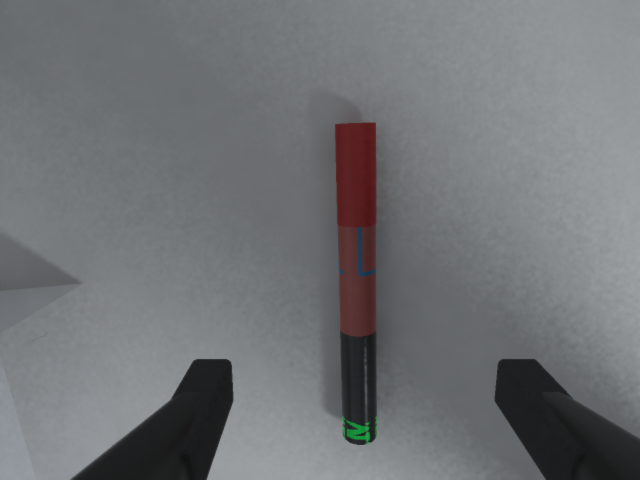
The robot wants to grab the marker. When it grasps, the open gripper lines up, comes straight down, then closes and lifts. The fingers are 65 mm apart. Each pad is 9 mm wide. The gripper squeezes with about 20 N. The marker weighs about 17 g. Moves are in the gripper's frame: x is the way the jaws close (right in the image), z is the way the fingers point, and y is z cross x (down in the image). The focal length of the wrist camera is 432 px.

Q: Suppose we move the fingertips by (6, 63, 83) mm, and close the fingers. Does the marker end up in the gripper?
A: Yes.

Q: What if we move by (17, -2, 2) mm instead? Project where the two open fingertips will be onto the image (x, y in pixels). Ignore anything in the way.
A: (301, 369) and (560, 369)

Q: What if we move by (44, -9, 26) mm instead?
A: (393, 307) and (610, 307)

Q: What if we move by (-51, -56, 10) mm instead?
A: (17, 151) and (286, 150)
